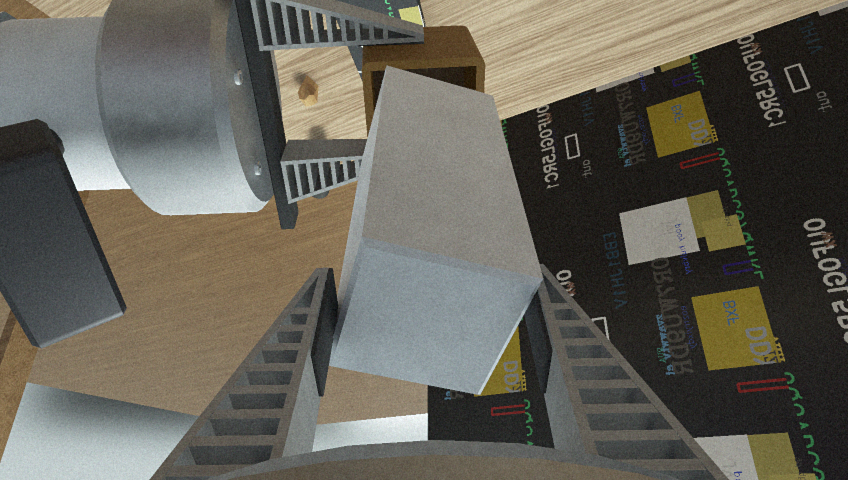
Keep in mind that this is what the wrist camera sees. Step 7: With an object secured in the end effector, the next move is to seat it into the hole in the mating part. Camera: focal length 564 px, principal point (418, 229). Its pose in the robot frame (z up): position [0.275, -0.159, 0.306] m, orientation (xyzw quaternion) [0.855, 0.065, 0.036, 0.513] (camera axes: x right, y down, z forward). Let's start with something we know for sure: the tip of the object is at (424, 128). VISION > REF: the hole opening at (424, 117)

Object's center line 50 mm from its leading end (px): (425, 212)
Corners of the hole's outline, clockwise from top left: (370, 71), (476, 65), (473, 159), (377, 165)
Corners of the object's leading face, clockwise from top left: (389, 68), (487, 96), (455, 180), (365, 157)
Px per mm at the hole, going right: 2.9
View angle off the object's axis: 25°
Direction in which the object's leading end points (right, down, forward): [0.00, -0.58, 0.82]
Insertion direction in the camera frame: [-0.07, -0.57, 0.82]
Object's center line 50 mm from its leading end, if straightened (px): (439, 212)
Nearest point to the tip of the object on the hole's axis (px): (427, 133)
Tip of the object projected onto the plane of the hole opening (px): (421, 112)

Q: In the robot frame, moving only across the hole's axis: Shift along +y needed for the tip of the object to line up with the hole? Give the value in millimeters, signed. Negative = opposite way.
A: -2

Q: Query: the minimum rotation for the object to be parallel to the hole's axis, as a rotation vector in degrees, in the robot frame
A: [-1, 4, -2]

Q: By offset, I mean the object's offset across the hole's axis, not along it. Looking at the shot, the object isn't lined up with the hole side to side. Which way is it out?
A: Left

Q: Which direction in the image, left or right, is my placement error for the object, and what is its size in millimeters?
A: Left, 1 mm

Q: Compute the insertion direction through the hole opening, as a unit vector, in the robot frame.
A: [0.00, -0.46, -0.89]

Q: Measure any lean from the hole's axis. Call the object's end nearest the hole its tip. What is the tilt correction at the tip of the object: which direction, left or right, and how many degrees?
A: Left, 4°

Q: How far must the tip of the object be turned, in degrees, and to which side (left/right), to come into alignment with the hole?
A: 4 degrees, left

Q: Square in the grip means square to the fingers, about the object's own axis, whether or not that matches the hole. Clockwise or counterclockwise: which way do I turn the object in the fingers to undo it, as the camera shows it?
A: counterclockwise

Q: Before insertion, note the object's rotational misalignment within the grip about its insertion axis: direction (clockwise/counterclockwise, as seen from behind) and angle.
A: Clockwise, 18°

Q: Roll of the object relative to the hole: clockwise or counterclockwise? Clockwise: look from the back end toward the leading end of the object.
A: Clockwise

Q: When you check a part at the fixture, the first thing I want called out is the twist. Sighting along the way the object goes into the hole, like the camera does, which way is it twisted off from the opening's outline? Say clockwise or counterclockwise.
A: clockwise

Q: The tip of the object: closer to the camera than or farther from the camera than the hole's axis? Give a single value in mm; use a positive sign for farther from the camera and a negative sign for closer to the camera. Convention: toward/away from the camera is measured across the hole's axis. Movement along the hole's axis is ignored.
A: -2

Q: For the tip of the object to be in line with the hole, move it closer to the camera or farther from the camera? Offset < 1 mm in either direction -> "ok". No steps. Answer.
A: Farther
